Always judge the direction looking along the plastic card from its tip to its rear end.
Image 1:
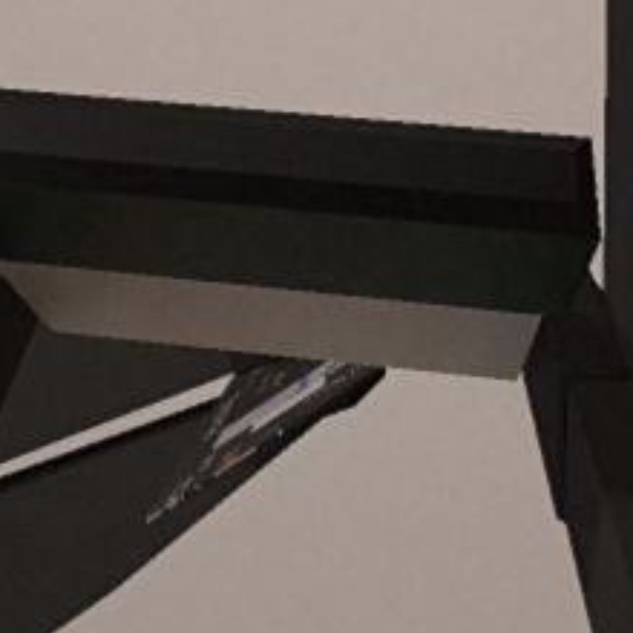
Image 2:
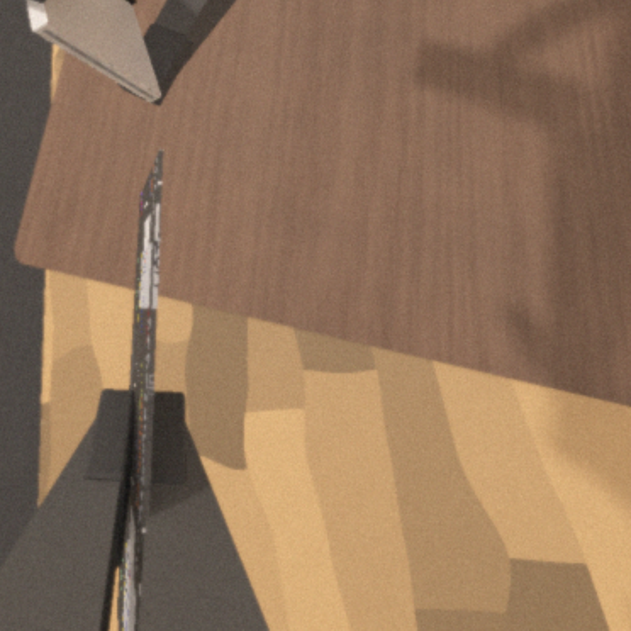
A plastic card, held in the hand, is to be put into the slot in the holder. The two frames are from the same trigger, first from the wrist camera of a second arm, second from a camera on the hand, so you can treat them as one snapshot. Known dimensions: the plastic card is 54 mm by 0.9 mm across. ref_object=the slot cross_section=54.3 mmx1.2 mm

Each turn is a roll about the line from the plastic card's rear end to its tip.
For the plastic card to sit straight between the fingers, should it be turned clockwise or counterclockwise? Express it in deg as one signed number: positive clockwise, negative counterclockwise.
7
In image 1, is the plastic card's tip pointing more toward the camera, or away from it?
toward
